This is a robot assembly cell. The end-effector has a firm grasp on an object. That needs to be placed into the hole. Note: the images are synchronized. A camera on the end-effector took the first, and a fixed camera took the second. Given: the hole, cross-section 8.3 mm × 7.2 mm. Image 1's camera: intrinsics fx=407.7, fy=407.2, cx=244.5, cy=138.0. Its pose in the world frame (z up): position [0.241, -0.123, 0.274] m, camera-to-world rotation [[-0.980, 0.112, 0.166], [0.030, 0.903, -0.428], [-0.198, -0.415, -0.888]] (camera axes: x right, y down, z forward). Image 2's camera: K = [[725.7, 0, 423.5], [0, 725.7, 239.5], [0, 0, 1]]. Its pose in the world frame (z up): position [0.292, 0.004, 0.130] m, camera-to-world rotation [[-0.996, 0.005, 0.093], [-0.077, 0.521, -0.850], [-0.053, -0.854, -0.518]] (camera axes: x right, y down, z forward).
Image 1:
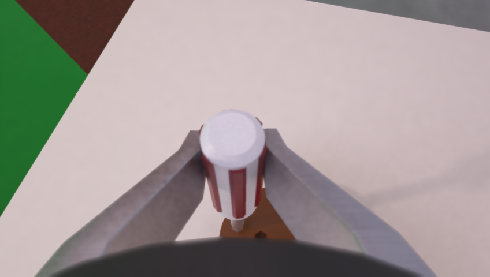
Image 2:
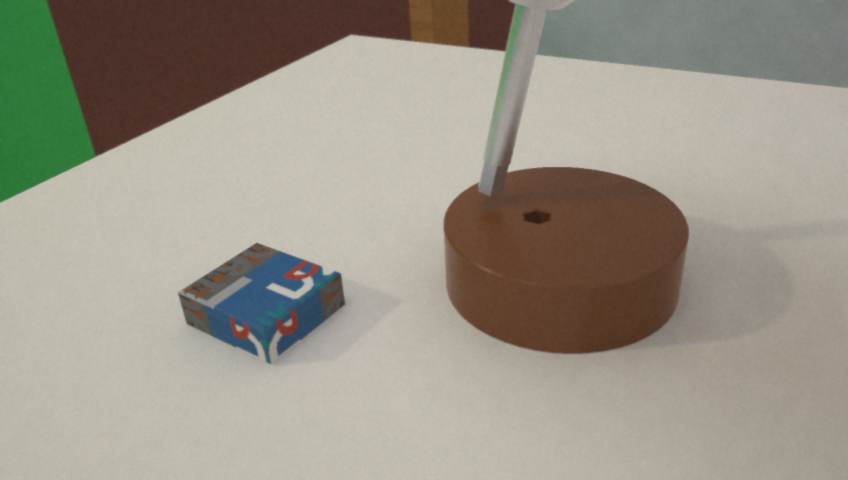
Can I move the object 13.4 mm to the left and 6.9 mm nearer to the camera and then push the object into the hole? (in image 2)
No. That move goes the wrong way. Swing the object's rear end 12 deg to the left, pivoting on its tip. Shift the object 13.4 mm to the right and 6.9 mm nearer to the camera. Then push it straight in.
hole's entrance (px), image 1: [260, 237]
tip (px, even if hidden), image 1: [237, 226]
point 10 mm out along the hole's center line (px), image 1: [257, 234]
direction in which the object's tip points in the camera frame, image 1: [0.00, 0.43, 0.90]
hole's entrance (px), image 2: [537, 216]
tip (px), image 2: [489, 191]
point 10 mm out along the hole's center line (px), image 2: [538, 184]
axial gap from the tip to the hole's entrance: 4.1 mm
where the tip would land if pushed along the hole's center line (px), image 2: [489, 203]
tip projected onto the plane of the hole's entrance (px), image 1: [239, 227]
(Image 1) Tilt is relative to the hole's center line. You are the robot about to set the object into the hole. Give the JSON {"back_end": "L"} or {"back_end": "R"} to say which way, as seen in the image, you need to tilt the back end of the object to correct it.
{"back_end": "L"}
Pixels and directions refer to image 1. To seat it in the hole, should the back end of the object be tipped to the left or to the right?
left
